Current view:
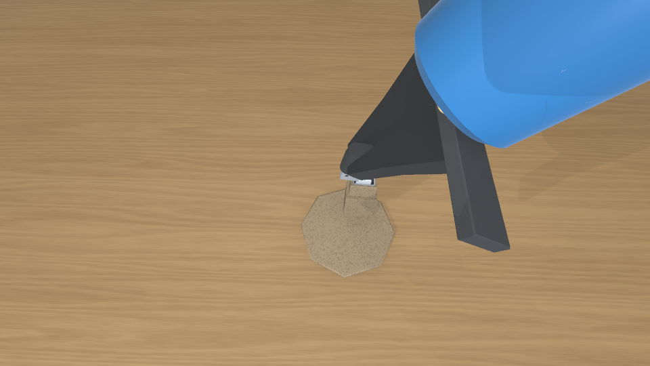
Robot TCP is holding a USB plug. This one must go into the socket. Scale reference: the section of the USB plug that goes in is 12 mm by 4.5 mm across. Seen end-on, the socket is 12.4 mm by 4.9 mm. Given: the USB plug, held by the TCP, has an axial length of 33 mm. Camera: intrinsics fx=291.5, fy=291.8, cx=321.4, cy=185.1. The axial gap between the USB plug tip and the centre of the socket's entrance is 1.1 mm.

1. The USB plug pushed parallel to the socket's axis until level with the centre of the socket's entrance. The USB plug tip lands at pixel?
[348, 178]
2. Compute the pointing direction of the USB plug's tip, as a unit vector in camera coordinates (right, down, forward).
[-0.14, 0.41, 0.90]
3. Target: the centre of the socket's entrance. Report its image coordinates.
[363, 180]
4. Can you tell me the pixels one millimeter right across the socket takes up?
1.6
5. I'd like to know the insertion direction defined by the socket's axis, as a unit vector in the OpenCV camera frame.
[0.01, 0.48, 0.88]
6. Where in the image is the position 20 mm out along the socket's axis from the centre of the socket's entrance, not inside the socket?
[368, 163]
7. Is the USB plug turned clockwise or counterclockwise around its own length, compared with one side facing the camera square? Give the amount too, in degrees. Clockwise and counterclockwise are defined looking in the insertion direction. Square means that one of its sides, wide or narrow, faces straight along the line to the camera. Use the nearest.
counterclockwise, 22 deg
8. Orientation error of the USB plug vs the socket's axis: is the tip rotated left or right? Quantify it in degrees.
left, 9 deg
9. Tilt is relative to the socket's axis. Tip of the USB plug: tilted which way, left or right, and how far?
9° to the left
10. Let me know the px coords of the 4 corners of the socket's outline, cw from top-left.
[354, 176], [373, 178], [373, 184], [354, 183]
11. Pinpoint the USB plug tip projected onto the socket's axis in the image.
[364, 179]
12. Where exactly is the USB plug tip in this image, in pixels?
[348, 177]
